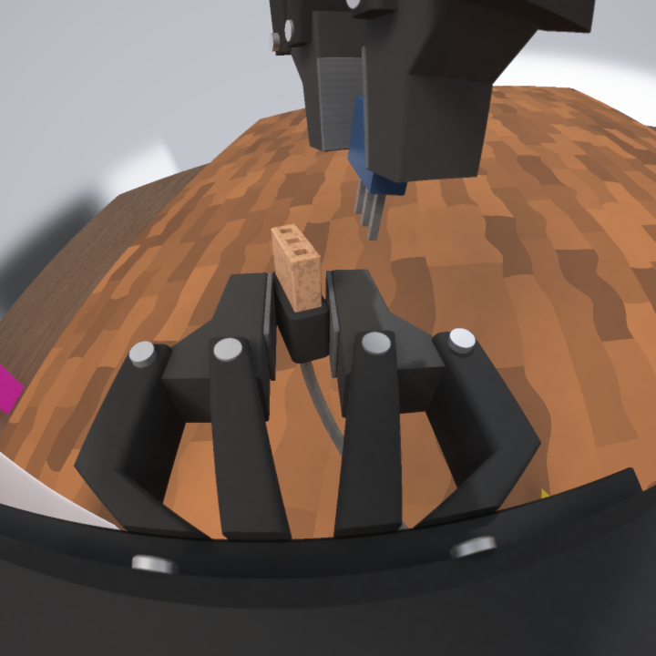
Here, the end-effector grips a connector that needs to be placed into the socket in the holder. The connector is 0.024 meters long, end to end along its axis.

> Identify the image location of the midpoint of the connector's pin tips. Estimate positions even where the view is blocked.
(364, 224)
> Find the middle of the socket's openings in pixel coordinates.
(293, 239)
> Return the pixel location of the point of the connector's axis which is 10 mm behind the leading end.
(373, 177)
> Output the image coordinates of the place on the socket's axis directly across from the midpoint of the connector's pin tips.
(293, 231)
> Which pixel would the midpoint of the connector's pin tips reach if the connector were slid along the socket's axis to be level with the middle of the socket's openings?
(364, 232)
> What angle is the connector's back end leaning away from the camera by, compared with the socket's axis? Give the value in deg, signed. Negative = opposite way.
-6
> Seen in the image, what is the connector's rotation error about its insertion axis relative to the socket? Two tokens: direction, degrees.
clockwise 10
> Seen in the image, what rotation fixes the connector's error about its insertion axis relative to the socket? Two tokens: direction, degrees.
anticlockwise 10
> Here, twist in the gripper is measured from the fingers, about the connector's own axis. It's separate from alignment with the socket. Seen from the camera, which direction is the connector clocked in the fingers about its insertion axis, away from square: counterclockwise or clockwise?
clockwise
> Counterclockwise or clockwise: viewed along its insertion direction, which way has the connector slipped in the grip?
It has slipped clockwise in the grip.
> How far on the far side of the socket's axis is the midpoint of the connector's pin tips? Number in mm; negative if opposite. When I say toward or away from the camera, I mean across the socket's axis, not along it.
+3
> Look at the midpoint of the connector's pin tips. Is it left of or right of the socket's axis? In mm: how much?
14 mm right
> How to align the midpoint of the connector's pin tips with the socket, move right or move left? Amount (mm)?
14 mm left
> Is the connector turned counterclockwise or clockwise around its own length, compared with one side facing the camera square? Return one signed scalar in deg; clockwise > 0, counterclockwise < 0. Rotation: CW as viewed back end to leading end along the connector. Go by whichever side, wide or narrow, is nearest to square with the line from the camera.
-20
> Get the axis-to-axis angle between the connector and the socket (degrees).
9
